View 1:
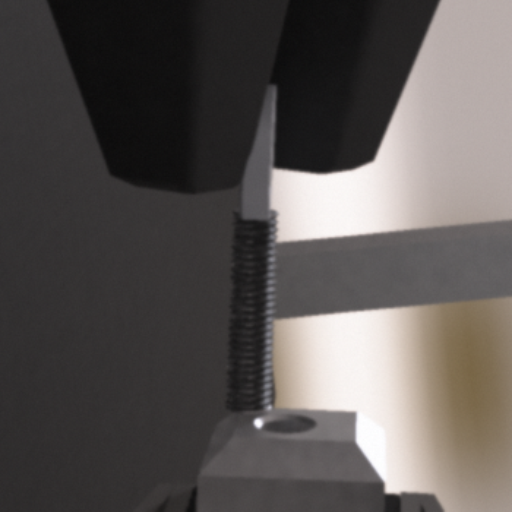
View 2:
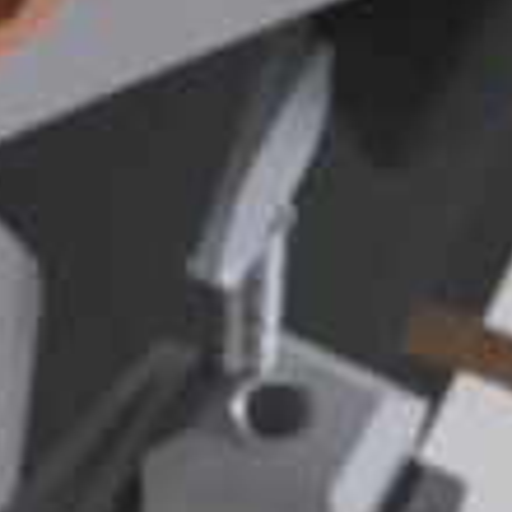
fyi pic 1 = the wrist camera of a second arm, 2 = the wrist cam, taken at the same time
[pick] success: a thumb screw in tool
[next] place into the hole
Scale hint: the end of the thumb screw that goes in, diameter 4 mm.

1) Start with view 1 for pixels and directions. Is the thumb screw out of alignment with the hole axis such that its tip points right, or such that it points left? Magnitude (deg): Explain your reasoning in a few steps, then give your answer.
Tip at [248, 408]
20 mm back along its center line: [257, 176]
If it were straight, that would be at [257, 176]
The difference has a component of 0.0 px right
At about 12.02 px/mm, that's 0.0 / 12.02 = 0.0 mm
Its back end leans asin(0.0 / 20) = 0° that way
Final answer: 0 deg

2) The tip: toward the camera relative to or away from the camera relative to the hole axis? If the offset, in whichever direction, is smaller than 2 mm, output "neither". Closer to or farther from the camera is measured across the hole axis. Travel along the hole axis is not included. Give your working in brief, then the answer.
View 1: tip at [248, 408], hole at [285, 423]
View 2: tip at [247, 354], hole at [275, 407]
Let g be the gap along the axis, d the offset away from view 1's camera, and s the offset to the right in view 1
s ≈ -3.2 mm
In view 1 it looks 1.2 mm out along the axis: 0.95 g + 0.31 d = 1.2
In view 2 it looks 3.3 mm out along the axis: 0.46 g + 0.84 d - 0.27 s = 3.3
Solving: g = 0.4 mm, d = 2.7 mm
Final answer: away
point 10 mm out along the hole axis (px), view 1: [290, 306]
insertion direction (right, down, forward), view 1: [-0.05, 0.99, 0.10]
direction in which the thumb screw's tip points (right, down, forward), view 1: [-0.05, 0.99, 0.10]
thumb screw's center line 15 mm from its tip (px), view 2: [255, 228]
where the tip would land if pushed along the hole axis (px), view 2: [246, 357]
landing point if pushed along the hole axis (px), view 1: [248, 413]
